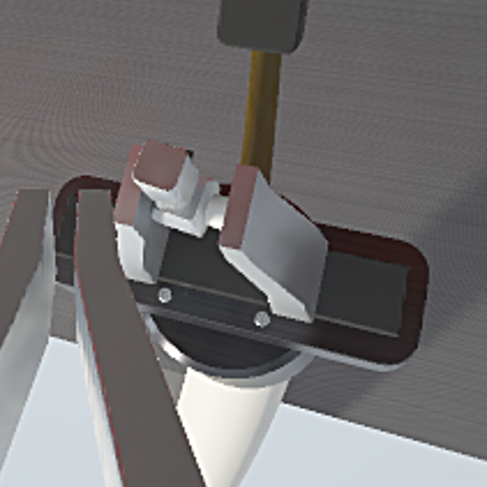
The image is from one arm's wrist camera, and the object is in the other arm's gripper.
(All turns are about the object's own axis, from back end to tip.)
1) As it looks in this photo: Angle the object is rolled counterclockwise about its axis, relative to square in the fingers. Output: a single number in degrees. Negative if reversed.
-6.9
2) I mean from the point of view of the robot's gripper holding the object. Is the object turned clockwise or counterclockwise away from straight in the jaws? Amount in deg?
6.9 deg counterclockwise
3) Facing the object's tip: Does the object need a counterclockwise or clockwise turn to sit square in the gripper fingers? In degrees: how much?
6.9 deg counterclockwise
